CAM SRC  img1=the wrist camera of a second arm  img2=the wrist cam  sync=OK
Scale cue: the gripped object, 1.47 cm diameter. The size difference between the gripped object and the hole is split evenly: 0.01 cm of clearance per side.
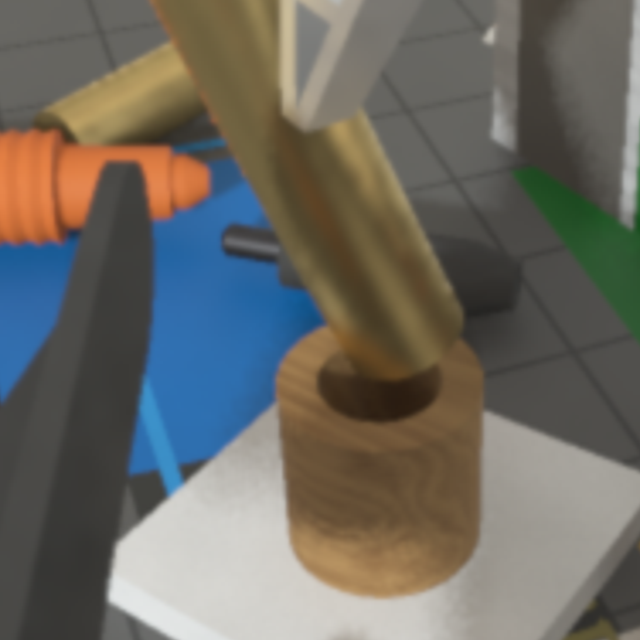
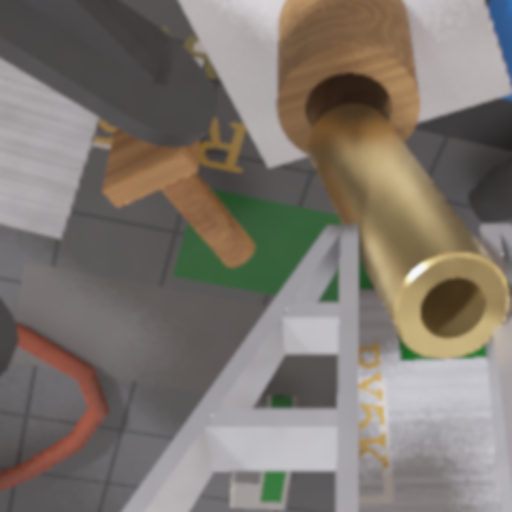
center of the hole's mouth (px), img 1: [379, 380]
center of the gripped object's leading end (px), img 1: [404, 334]
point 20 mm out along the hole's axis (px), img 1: [375, 247]
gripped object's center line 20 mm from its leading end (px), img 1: [339, 211]
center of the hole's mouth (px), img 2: [348, 109]
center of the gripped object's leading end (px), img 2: [351, 145]
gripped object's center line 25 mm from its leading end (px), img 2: [385, 200]
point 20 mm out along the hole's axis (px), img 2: [353, 184]
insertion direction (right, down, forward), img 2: [-0.05, -0.69, 0.73]
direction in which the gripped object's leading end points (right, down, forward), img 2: [-0.22, -0.42, 0.88]
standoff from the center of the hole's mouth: 0.0051 m
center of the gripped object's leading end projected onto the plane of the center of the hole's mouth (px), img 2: [350, 127]
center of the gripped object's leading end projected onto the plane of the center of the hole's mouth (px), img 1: [404, 366]

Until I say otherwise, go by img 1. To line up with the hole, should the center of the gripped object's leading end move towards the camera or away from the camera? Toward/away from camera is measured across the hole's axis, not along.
towards

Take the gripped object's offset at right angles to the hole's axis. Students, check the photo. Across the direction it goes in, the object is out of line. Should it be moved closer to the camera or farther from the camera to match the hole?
Closer

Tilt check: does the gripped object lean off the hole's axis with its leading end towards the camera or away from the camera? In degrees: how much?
2 deg away

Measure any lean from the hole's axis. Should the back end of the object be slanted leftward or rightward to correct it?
It should be slanted rightward.
